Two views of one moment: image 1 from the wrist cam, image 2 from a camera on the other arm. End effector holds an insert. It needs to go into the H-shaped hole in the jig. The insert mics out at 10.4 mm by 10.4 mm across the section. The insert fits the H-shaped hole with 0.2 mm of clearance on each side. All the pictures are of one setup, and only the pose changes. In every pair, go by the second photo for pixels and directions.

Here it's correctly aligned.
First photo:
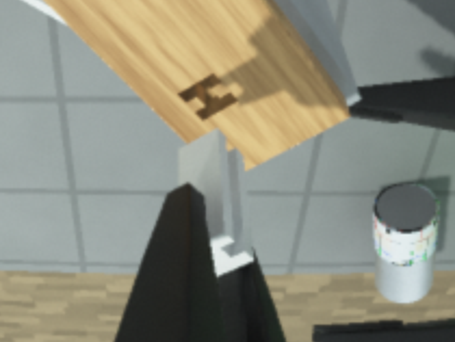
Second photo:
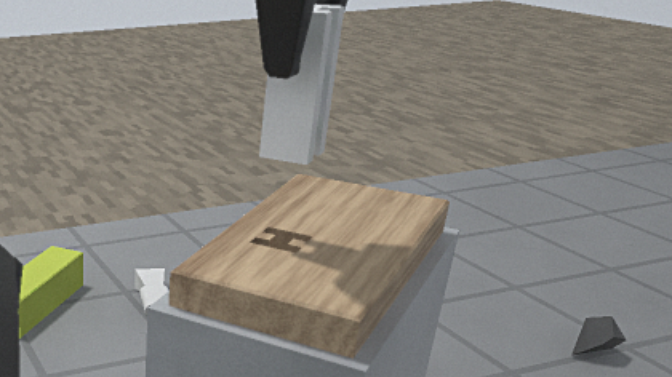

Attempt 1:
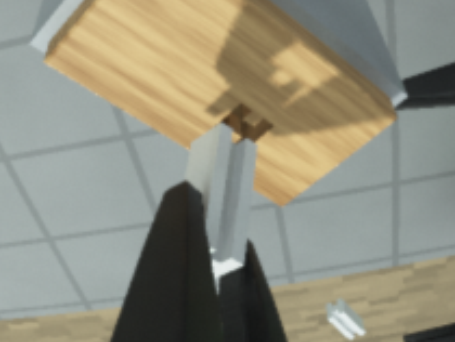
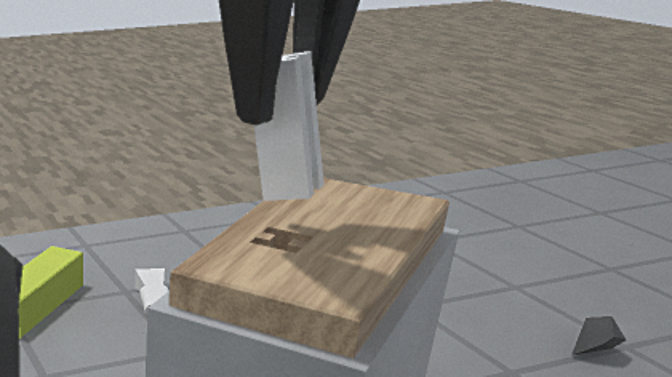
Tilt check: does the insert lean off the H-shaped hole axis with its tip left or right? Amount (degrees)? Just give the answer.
Right, 13°
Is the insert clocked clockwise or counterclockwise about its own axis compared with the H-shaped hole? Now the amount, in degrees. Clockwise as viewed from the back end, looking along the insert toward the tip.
Counterclockwise, 2°
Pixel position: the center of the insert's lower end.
(293, 192)
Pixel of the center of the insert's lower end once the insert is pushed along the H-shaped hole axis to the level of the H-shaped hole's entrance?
(289, 230)
